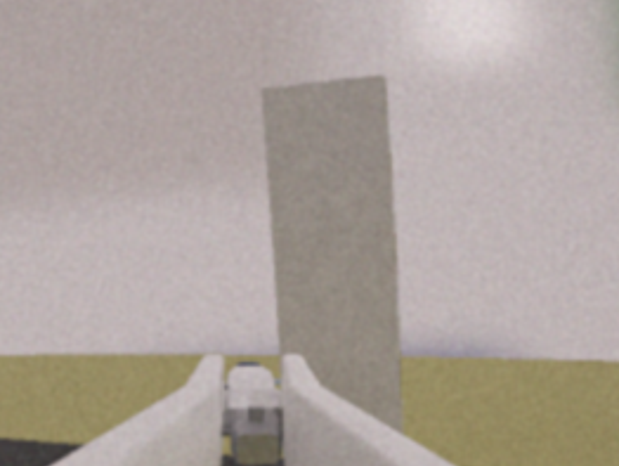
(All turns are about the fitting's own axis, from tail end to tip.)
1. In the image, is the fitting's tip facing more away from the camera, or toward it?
Away
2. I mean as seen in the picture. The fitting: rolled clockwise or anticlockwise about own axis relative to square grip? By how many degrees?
0°
